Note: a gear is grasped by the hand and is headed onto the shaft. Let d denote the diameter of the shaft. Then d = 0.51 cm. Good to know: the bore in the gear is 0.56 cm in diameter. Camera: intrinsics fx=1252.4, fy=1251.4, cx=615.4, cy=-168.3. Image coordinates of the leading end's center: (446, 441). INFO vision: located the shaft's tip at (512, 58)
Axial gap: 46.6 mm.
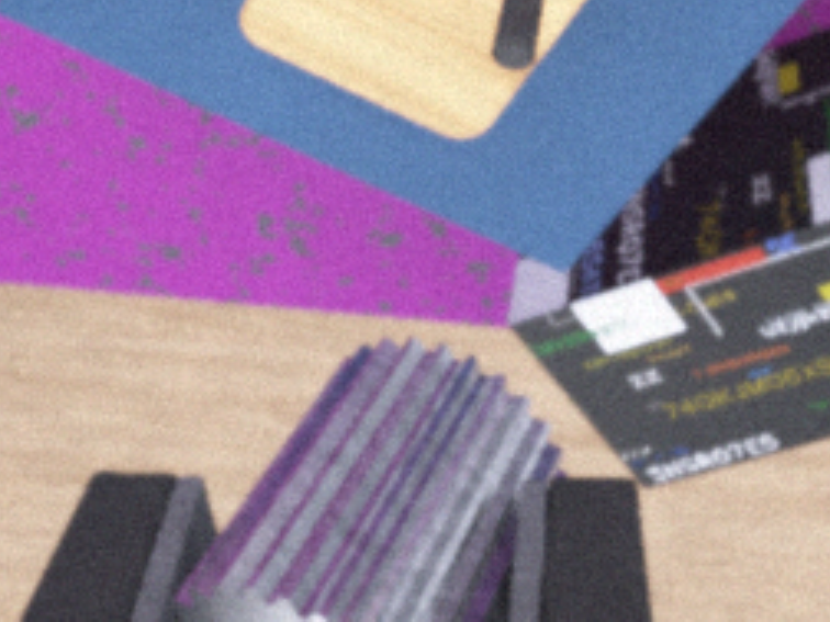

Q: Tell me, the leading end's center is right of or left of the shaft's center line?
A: right

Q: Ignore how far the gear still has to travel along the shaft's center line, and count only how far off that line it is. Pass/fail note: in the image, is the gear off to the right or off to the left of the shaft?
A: Off to the right

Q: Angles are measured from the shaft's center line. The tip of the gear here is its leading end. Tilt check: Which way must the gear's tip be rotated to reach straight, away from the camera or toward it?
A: The tip must be rotated 2.9° toward the camera.

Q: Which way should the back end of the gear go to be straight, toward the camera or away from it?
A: Away from the camera, by 2.9°.

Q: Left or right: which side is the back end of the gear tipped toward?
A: Left
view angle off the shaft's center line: 40.7 deg
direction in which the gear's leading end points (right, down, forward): [0.34, -0.38, 0.86]
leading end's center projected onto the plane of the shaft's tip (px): (517, 62)
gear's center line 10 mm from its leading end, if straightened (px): (423, 566)
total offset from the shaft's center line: 0.8 mm
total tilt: 17.6 deg
